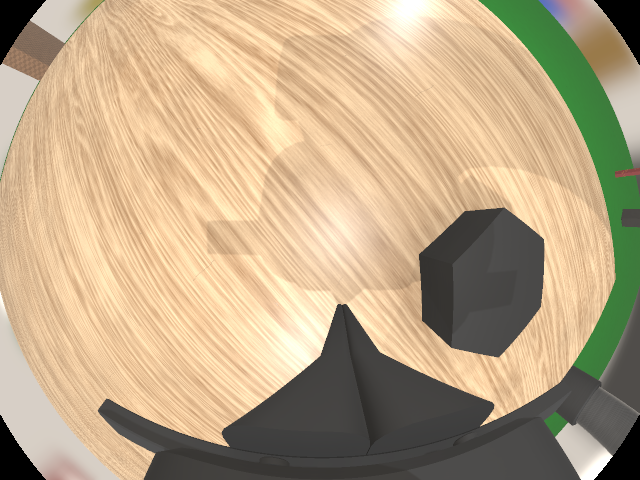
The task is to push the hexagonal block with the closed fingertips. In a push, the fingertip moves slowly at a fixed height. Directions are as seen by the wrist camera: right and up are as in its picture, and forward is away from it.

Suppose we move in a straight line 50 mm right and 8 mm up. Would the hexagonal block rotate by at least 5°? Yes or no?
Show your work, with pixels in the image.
The push goes from [341, 309] to [442, 288].
In the image, it goes mostly right.
The center of mass is at [486, 282]. Projected to the push's height, it's at [475, 279].
The push's line passes through the center of mass.
Pushing right, through the center of mass, slides it with almost no turn.
Answer: No
